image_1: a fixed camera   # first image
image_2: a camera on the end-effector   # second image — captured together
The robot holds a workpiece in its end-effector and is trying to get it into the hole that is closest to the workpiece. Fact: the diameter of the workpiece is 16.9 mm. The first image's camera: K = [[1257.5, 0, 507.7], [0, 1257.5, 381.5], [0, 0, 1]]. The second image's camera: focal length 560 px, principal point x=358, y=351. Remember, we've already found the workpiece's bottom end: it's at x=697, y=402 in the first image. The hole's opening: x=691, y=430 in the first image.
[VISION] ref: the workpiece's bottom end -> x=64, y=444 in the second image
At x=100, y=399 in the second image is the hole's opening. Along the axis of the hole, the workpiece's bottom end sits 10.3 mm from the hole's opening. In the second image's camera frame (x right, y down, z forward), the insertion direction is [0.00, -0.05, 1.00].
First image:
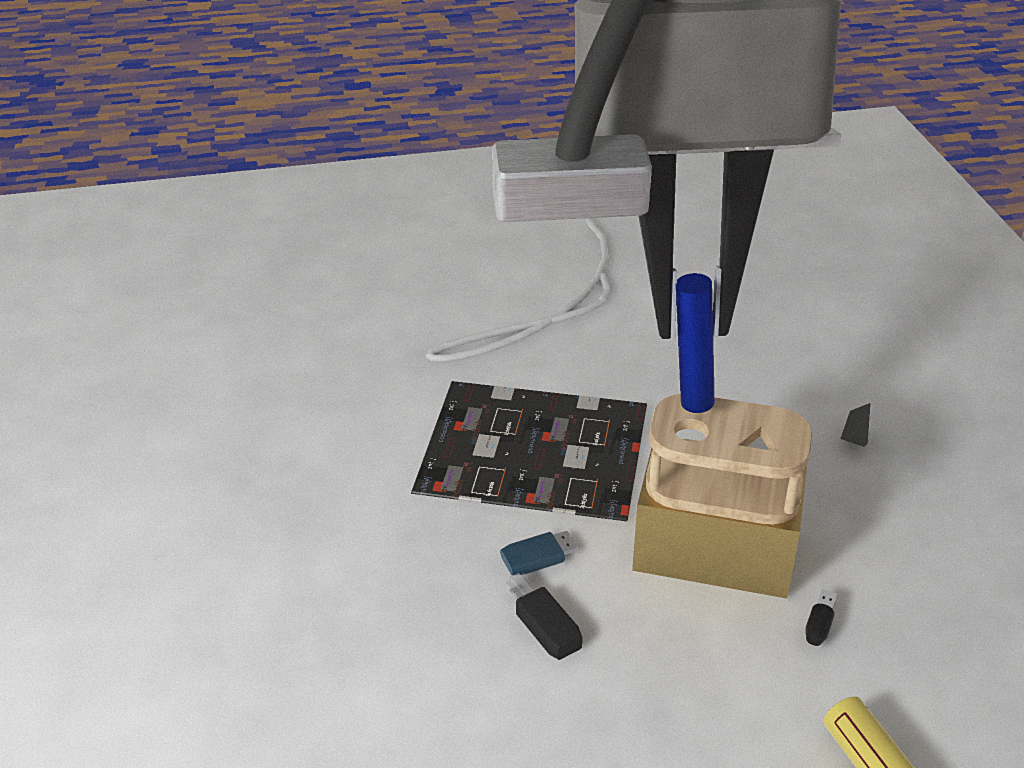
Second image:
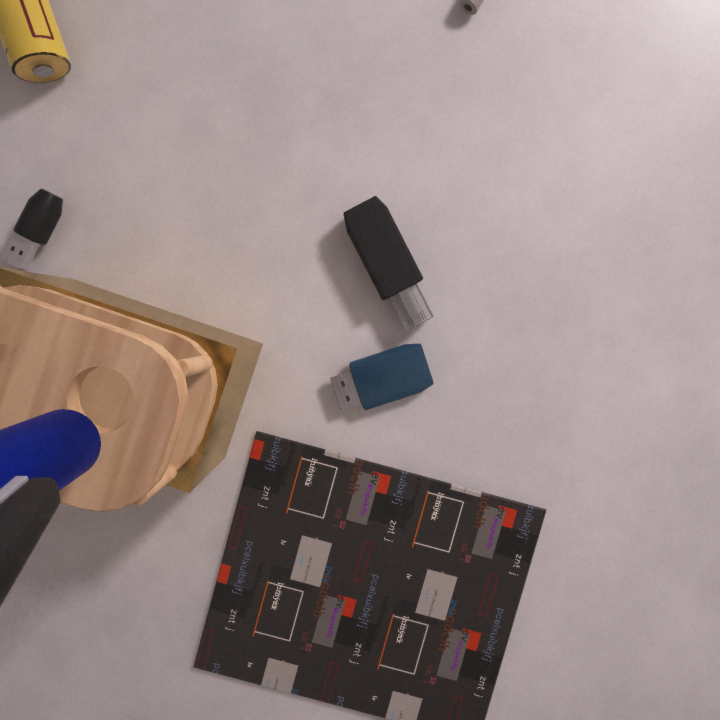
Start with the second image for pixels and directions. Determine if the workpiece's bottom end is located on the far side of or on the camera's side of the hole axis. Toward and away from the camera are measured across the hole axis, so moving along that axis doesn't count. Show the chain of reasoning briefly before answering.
The second image: leading end at x=64, y=444, hole at x=100, y=399
The first image: leading end at x=697, y=402, hole at x=691, y=430
Let g be the gap along the axis, d the offset away from the second image's camera, and s the offset downward in the second image
s ≈ 7.4 mm
In the second image it looks 10.4 mm out along the axis: 0.44 g + 0.9 d - 0.05 s = 10.4
In the first image it looks 14.3 mm out along the axis: 0.76 g + 0.36 d + 0.54 s = 14.3
Solving: g = 10.3 mm, d = 6.9 mm
Answer: Far side
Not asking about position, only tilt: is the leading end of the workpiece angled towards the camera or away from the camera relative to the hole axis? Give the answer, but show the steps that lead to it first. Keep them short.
If it were straight, the workpiece would be seen about 30° from end-on
It's seen about 24° from end-on
Its back end leans 30 - 24 = 6° towards the camera, so its leading end points away from the camera
Answer: Away
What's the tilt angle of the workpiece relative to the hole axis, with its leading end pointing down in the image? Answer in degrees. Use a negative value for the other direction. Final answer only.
-2
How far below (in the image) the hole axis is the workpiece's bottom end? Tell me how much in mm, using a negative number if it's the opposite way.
7.4
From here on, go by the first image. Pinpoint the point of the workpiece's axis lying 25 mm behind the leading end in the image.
x=696, y=363
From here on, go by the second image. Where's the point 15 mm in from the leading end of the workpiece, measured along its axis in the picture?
x=35, y=459
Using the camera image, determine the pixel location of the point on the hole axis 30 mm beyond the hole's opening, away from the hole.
x=32, y=419
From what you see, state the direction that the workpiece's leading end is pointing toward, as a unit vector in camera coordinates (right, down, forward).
[-0.11, -0.05, 0.99]
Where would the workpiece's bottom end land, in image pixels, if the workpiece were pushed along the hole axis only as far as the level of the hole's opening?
x=85, y=435
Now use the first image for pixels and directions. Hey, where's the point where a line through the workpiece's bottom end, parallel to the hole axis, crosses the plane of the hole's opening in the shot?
x=696, y=417
